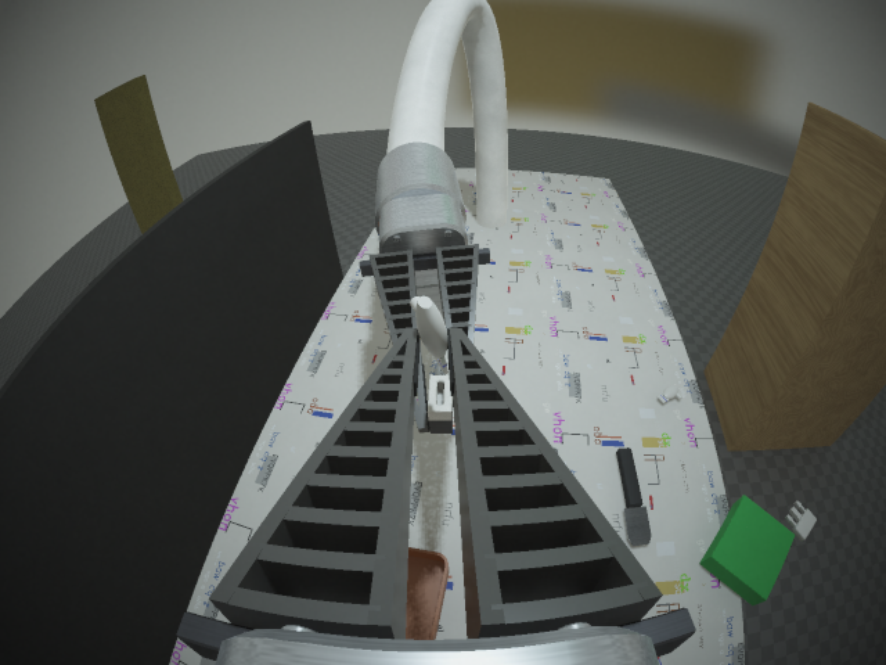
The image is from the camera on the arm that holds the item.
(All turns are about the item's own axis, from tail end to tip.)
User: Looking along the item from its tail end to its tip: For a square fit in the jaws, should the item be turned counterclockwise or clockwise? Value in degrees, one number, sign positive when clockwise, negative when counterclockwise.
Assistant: 24

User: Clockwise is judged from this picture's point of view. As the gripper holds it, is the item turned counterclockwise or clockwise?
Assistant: Counterclockwise

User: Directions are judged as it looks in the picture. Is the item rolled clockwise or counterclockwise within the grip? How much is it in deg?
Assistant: Counterclockwise, 24 deg

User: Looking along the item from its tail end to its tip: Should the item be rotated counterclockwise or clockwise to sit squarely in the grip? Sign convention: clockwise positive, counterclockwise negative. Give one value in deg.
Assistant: 24
